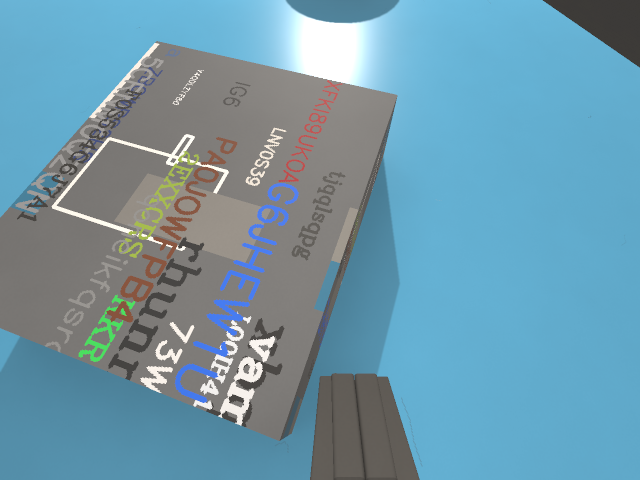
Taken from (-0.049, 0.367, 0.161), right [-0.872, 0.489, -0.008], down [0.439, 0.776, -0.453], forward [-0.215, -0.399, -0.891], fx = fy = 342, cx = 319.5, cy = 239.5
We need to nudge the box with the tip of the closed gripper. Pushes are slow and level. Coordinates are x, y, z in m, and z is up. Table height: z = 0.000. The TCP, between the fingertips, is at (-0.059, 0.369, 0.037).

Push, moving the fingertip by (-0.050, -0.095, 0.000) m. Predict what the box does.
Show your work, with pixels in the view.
The push goes from (352, 402) to (336, 149).
In the view, it goes mostly up.
The center of mass is at (214, 209). Projected to the push's height, it's at (205, 191).
The push's line passes right of the center of mass.
Pushing up, right of the center of mass, turns it counterclockwise.
Answer: It slides, and turns counterclockwise by about 15° (seen from above).

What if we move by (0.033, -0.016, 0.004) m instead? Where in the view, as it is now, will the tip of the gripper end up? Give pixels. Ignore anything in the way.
(235, 409)

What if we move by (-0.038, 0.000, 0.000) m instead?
(445, 343)

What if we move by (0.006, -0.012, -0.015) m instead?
(319, 380)

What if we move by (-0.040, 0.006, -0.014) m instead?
(446, 362)

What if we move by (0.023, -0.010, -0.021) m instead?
(284, 410)

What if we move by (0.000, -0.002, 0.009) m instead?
(351, 394)
